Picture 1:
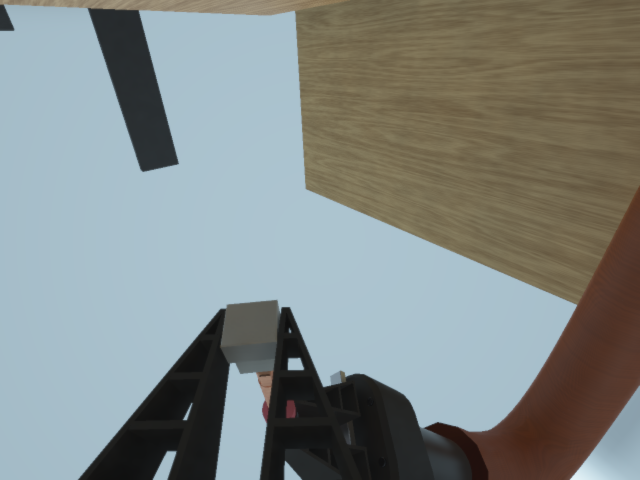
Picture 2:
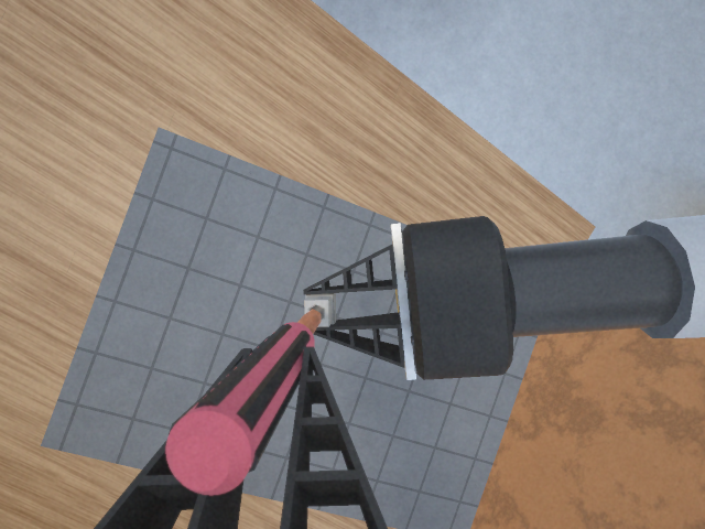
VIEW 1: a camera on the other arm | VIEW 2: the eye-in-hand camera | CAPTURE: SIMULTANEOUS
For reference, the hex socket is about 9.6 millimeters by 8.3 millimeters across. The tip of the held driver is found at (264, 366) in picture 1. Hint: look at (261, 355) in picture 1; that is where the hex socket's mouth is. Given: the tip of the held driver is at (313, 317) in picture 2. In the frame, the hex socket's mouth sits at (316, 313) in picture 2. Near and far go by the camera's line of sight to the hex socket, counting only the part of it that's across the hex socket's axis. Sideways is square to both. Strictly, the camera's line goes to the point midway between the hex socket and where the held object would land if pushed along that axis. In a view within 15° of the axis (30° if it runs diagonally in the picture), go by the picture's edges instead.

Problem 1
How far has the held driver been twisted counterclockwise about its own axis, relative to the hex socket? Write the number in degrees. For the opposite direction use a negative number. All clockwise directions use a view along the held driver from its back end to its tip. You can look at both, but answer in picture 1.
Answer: 0
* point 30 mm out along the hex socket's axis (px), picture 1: (271, 386)
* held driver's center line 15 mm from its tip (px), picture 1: (269, 381)
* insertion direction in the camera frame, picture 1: [-0.03, -0.73, -0.68]
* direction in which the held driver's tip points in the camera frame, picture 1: [-0.03, -0.73, -0.68]
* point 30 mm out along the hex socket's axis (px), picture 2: (306, 327)
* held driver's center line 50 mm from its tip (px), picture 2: (291, 345)
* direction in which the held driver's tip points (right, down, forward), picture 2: [0.06, -0.07, 1.00]
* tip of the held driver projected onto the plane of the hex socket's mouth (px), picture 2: (316, 313)
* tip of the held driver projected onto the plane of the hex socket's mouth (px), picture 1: (261, 355)
